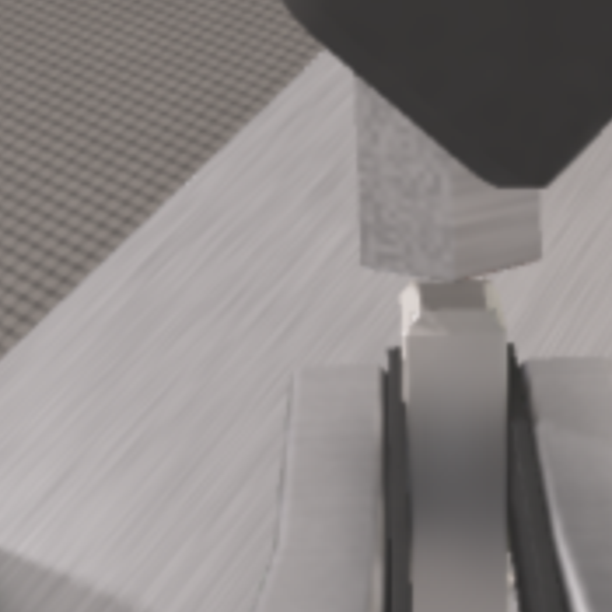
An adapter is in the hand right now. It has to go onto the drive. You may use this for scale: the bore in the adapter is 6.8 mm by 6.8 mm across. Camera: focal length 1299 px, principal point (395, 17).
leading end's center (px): (447, 249)
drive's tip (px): (451, 295)
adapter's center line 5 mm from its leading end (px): (445, 172)
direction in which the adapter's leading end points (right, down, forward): [0.03, 0.99, 0.15]
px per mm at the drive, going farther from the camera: 7.0
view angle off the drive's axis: 65°
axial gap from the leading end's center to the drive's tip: 2.5 mm
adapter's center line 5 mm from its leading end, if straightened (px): (446, 174)
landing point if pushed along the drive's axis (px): (448, 286)
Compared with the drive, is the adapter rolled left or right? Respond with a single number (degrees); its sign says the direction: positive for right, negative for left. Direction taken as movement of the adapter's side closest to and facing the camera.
31
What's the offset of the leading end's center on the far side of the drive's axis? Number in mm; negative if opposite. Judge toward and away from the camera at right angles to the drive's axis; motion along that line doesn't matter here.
1.3
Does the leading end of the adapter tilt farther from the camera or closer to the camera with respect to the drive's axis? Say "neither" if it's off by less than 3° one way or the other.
closer
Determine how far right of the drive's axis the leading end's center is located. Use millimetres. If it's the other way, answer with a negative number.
-0.2
